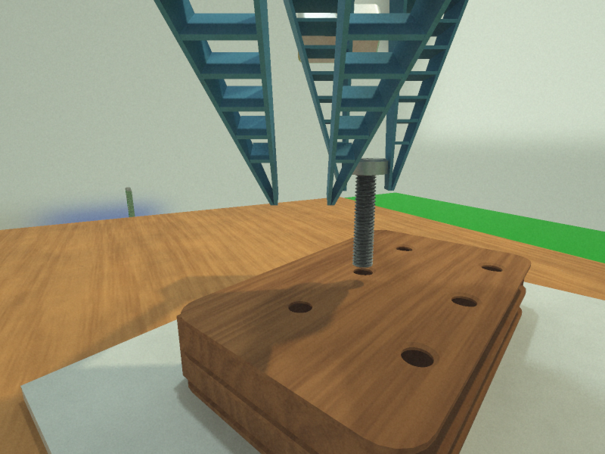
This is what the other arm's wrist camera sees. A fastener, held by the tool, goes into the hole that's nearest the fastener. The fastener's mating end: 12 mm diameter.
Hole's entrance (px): (363, 270)
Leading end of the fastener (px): (362, 264)
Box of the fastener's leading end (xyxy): [352, 261, 372, 268]
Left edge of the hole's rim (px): (353, 269)
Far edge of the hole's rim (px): (363, 266)
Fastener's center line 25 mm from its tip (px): (364, 223)
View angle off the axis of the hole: 68°
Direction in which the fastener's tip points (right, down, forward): [0.01, 0.97, 0.24]
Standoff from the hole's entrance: 11 mm
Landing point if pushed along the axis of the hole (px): (361, 282)
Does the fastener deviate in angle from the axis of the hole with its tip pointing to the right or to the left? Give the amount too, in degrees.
1° right
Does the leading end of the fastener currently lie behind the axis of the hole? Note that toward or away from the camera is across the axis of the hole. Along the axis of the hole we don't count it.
No
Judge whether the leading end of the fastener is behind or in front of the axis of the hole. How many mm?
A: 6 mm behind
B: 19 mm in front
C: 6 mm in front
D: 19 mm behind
B
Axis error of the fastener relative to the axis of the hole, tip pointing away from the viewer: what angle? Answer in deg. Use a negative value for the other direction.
0
